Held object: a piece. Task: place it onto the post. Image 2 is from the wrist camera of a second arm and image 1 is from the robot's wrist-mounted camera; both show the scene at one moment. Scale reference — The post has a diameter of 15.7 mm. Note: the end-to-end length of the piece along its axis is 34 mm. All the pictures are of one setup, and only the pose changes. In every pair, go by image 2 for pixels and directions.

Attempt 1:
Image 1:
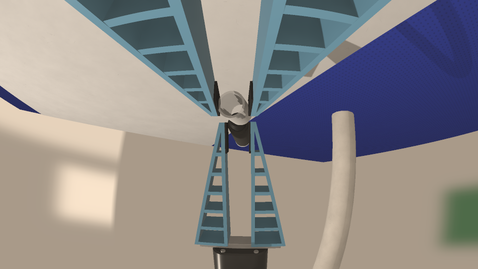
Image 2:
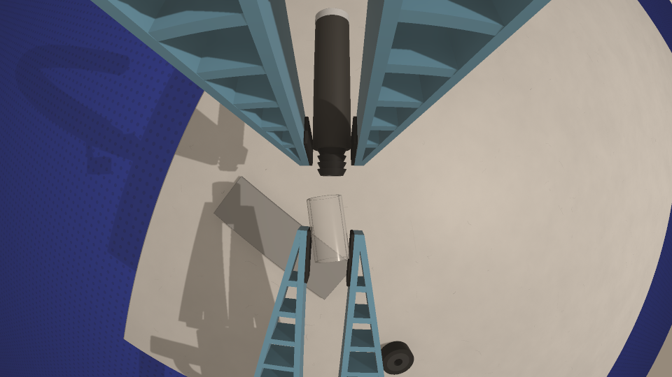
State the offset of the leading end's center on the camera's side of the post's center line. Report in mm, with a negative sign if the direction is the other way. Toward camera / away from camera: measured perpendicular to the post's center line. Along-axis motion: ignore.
-2.0
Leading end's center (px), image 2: (324, 197)
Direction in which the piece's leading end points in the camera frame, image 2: [-0.13, -0.98, 0.13]

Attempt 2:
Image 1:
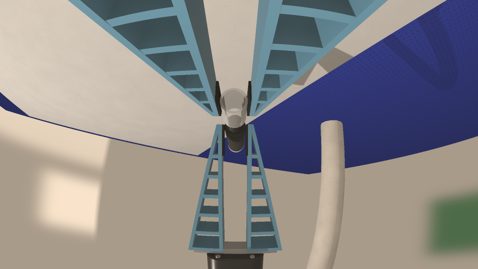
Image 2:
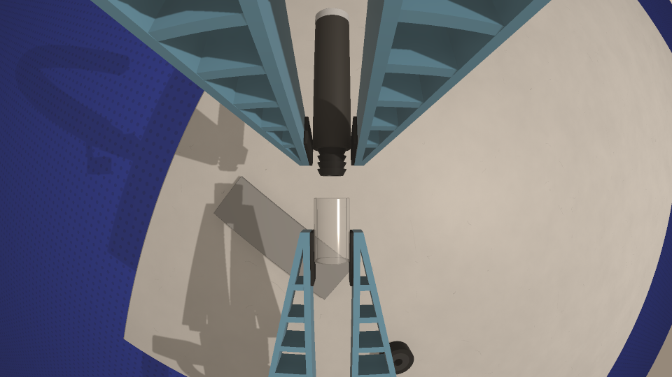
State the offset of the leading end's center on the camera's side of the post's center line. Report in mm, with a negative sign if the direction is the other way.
0.0
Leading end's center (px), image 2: (331, 198)
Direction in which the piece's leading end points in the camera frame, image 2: [0.00, -1.00, 0.03]

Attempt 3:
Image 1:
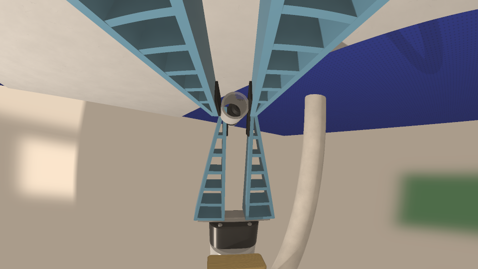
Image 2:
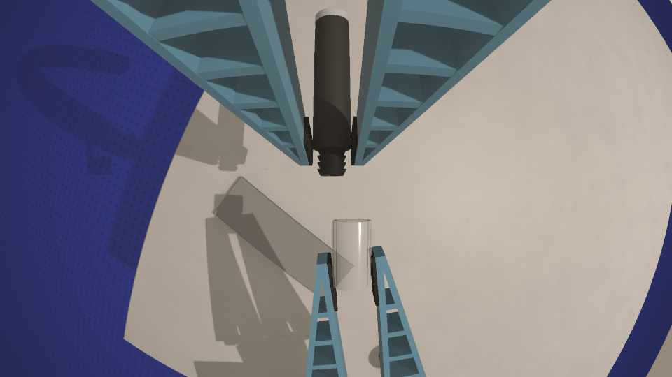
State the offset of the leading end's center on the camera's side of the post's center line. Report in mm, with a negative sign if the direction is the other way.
10.7
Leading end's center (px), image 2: (352, 220)
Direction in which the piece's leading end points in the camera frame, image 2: [0.00, -1.00, 0.03]

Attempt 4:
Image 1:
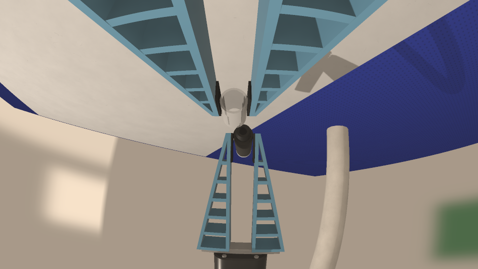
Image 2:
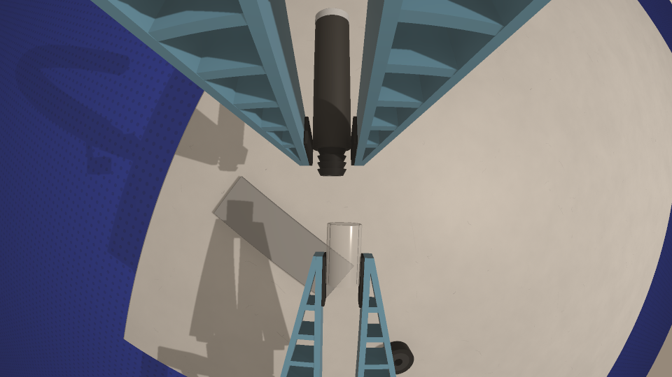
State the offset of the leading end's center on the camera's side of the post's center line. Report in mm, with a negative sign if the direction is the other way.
-4.4
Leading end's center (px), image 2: (344, 223)
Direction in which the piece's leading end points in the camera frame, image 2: [0.03, -1.00, 0.03]

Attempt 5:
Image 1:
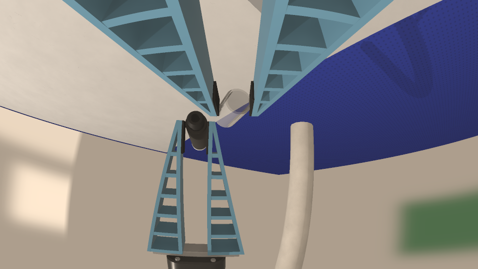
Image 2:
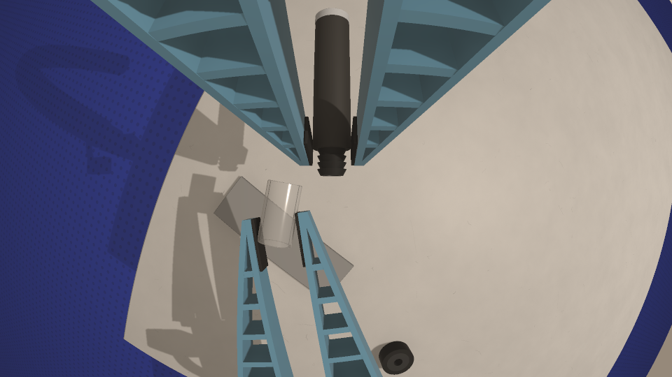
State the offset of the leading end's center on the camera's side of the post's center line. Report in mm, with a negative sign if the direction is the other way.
-3.7
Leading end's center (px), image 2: (285, 182)
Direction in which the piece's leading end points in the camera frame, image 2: [0.18, -0.98, 0.03]
